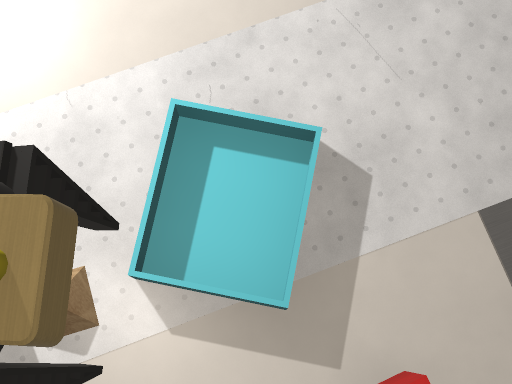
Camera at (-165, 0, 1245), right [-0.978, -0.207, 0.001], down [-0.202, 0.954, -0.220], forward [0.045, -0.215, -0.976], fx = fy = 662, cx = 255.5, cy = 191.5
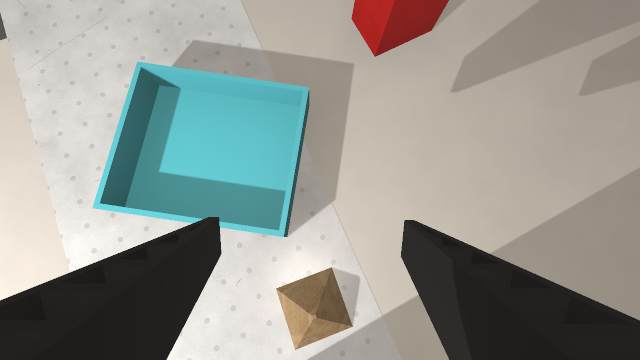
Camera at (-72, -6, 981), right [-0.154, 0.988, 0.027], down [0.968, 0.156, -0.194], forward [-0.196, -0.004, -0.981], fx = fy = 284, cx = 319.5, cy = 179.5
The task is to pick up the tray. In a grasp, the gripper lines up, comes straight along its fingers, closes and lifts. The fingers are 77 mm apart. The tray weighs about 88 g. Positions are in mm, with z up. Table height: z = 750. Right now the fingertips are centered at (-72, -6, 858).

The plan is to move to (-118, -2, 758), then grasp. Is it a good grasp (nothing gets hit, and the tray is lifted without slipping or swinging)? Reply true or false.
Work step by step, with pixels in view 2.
Open fingertips: (278, 177) and (374, 179)
Their height above the table: 8 mm
Way in: clear.
The fingers overlap it by 28 mm from their tips.
Width at the pads: 4 mm
Once gripped, the pads press on it head-on.
Weight: about 88 g
Center of mass: (215, 152)
The pads can hold that.
Answer: true
